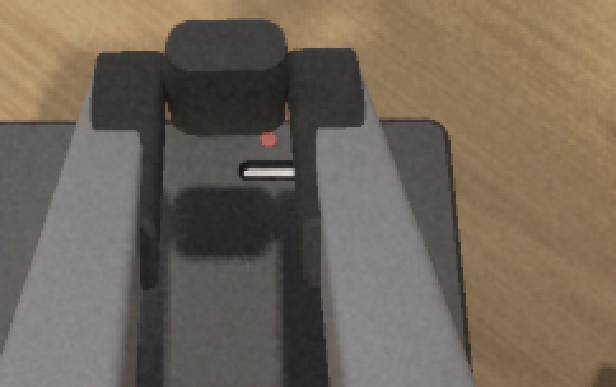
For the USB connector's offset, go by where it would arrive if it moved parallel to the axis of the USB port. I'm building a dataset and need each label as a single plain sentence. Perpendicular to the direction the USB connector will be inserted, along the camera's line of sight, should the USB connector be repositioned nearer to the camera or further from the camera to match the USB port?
It should be repositioned further from the camera.
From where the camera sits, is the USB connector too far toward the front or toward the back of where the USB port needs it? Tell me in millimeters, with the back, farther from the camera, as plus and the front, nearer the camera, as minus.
-1.4 mm
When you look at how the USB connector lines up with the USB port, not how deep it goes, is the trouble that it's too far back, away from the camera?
No
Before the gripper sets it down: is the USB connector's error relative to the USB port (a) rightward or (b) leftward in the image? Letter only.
b
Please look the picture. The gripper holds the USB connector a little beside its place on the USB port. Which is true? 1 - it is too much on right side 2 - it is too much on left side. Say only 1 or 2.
2
